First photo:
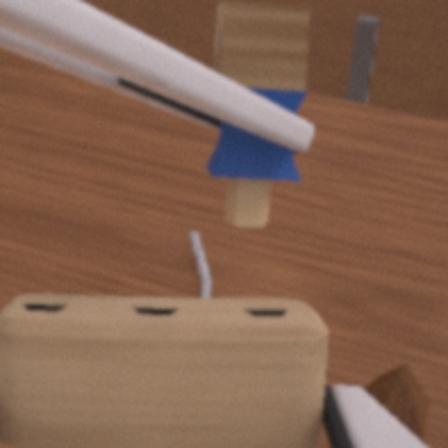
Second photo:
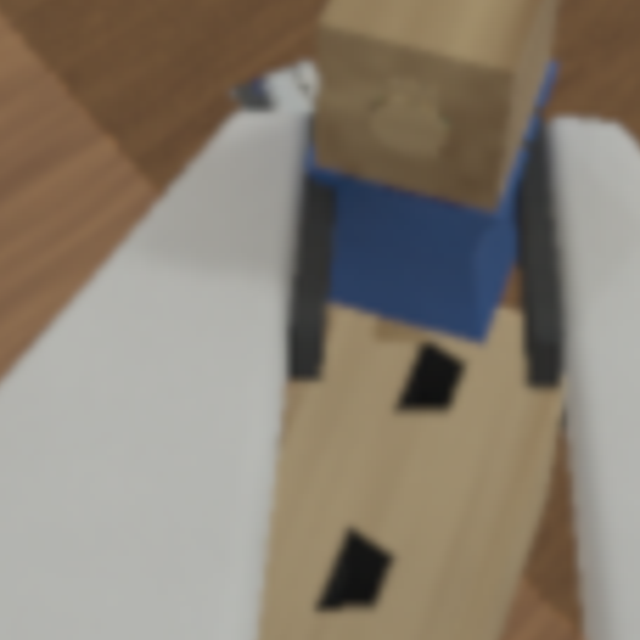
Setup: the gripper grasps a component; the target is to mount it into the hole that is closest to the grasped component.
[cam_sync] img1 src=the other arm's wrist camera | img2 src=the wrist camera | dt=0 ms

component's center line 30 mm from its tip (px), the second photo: (440, 43)
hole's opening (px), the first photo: (266, 312)
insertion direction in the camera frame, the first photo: [-0.02, 1.00, 0.03]
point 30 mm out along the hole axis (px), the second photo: (449, 156)
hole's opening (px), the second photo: (433, 380)
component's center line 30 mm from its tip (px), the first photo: (259, 45)

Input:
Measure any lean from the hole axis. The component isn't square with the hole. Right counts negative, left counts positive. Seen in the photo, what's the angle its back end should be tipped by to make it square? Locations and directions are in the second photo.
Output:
2°

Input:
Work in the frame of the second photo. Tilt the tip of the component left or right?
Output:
Right
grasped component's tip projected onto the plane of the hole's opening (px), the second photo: (407, 415)
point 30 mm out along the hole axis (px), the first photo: (274, 135)
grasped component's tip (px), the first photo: (247, 225)
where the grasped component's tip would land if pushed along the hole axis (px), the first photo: (243, 311)
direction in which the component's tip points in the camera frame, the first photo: [-0.06, 1.00, 0.05]

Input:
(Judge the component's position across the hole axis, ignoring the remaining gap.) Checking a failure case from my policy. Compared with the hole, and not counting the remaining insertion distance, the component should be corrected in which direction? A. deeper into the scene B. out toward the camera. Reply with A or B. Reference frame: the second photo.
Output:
A

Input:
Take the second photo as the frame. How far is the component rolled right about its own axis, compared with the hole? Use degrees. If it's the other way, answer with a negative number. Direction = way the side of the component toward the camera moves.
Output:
1

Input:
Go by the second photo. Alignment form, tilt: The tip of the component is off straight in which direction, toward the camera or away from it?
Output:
The tip is off straight by 2° toward the camera.

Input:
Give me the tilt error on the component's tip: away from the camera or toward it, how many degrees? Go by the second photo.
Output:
Toward the camera, 2°

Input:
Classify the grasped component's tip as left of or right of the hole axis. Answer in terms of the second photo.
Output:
left

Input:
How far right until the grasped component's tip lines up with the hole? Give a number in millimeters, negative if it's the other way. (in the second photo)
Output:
1.9
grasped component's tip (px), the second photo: (413, 314)

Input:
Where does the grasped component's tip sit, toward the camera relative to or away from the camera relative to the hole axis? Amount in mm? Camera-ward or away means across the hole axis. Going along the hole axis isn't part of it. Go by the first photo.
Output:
away, 0.5 mm
